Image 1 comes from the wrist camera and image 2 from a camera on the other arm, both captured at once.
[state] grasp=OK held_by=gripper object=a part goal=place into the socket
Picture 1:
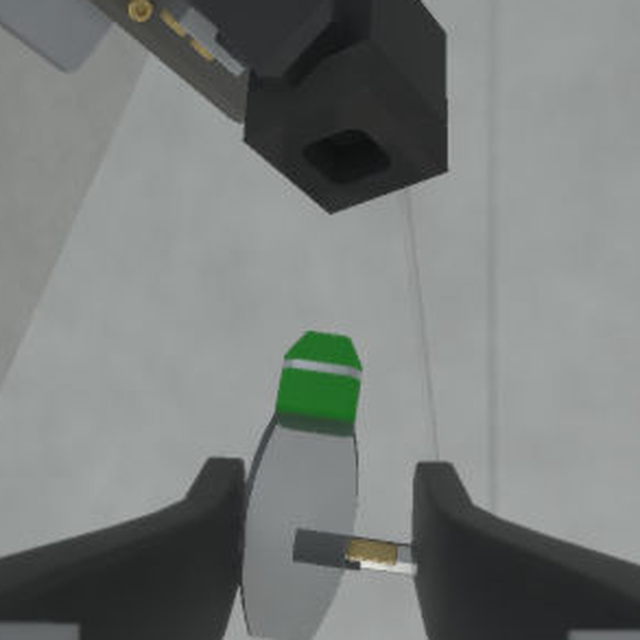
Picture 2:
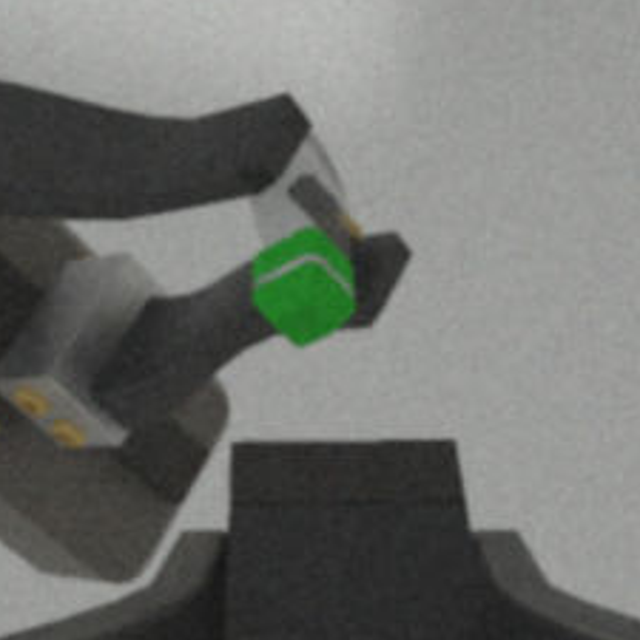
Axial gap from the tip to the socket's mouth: 26.5 mm
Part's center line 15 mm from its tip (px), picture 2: (301, 229)
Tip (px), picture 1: (328, 342)
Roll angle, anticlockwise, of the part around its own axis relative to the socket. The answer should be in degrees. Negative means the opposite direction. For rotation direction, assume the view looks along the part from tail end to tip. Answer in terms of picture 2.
-36
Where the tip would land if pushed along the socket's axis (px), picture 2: (313, 514)
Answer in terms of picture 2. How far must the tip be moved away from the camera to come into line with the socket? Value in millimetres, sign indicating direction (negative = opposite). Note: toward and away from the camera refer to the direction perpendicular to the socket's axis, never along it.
+0.2
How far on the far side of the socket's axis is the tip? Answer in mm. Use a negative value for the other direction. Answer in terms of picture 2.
-0.2
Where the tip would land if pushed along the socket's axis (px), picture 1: (336, 149)
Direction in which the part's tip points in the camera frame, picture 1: [0.14, -0.92, 0.36]
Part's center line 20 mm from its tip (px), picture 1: (299, 518)
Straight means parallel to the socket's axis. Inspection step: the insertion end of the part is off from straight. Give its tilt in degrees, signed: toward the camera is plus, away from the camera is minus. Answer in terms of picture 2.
-8°
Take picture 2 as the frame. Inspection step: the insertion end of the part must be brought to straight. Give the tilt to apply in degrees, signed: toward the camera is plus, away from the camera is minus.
8°
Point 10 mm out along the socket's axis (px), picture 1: (344, 226)
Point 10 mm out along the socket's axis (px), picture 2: (334, 435)
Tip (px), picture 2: (305, 326)
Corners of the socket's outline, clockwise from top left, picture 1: (295, 151), (357, 126), (398, 166), (338, 189)
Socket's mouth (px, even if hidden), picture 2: (339, 513)
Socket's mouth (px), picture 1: (347, 159)
